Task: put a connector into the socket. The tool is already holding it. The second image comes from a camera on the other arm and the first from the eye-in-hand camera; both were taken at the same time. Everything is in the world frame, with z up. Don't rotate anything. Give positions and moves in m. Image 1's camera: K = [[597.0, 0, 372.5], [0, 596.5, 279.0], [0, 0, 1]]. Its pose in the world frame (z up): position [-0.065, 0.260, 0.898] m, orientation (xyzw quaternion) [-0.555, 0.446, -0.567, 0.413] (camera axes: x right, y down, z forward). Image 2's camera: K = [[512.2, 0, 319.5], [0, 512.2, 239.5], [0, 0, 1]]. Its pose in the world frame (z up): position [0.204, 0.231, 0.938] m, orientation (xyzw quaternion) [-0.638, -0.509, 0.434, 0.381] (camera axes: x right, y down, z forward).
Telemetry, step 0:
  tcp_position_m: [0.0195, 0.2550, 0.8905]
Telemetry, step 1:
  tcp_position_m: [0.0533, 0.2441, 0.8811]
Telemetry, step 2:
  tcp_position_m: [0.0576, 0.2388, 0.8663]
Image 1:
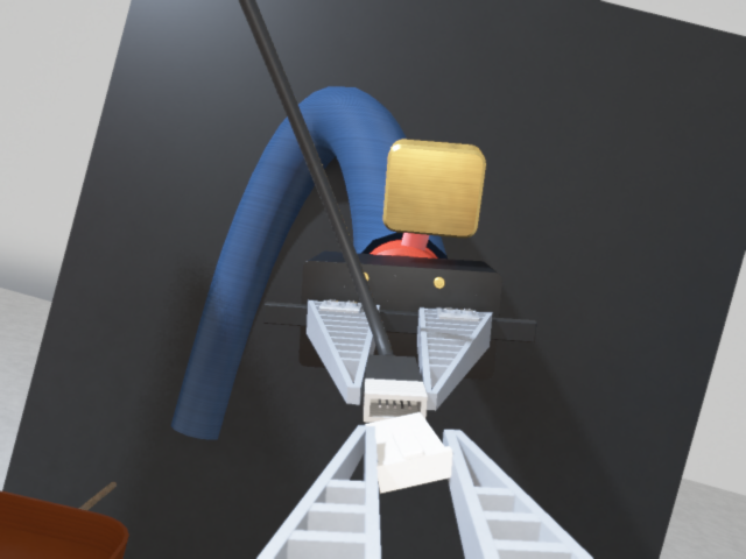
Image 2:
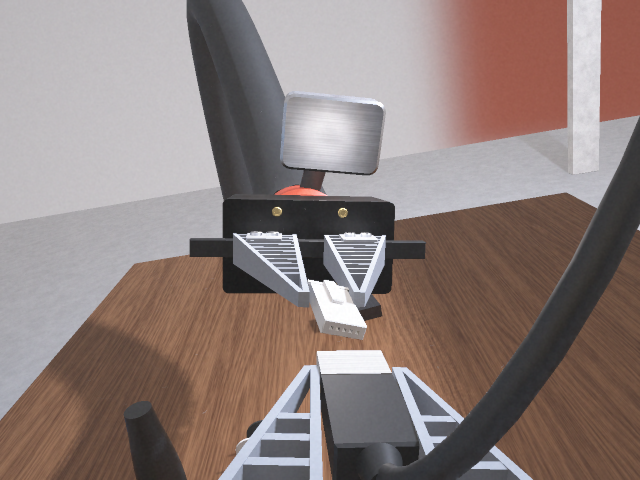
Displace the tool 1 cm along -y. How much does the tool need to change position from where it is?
[0.0000, -0.0100, 0.0000]

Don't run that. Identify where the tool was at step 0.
[0.0195, 0.2550, 0.8905]

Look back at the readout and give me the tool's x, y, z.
[0.0576, 0.2388, 0.8663]
